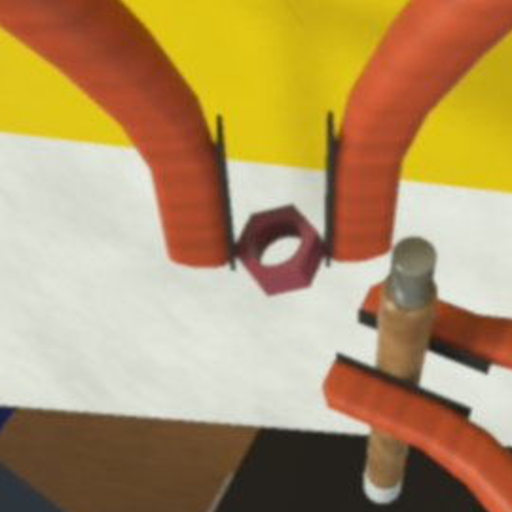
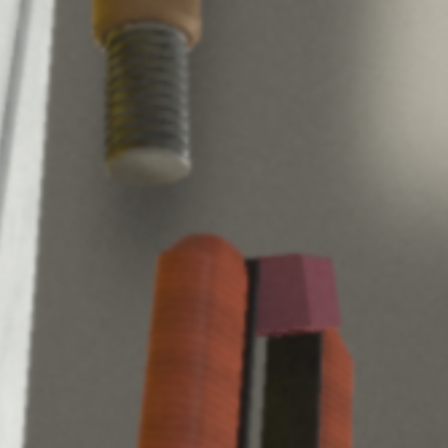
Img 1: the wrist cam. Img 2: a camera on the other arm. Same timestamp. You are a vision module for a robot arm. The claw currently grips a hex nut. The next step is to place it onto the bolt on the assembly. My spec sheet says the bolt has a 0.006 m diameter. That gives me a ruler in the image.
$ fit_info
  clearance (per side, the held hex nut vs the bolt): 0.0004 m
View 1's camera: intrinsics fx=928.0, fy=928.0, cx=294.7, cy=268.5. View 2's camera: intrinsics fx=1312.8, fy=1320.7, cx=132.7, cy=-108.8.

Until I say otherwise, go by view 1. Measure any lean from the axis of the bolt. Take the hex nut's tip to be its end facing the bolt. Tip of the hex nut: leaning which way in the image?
Right
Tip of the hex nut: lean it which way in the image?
Left
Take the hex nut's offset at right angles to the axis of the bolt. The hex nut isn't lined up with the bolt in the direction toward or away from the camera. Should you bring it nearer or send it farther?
Farther
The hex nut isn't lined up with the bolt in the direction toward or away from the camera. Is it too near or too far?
Too near
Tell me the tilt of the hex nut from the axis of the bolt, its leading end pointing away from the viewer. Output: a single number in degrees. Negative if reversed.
-1
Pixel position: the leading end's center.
(286, 260)
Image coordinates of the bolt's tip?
(414, 254)
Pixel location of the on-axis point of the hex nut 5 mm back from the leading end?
(274, 240)
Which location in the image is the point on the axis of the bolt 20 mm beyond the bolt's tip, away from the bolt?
(426, 165)
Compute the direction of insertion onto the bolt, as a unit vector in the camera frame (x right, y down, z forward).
[0.05, 0.47, 0.88]
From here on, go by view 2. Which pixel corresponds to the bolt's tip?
(147, 170)
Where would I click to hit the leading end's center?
(259, 262)
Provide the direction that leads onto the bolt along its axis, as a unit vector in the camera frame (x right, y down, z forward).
[0.00, -0.82, 0.57]
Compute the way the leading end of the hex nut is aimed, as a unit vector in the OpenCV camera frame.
[-0.09, -0.93, 0.36]
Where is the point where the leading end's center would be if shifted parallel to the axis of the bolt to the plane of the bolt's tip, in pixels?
(257, 242)
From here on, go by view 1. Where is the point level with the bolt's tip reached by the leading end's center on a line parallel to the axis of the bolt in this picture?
(287, 266)
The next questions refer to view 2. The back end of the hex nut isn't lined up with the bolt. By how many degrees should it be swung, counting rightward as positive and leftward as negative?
-4°
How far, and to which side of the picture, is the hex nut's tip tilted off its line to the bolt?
4° to the left
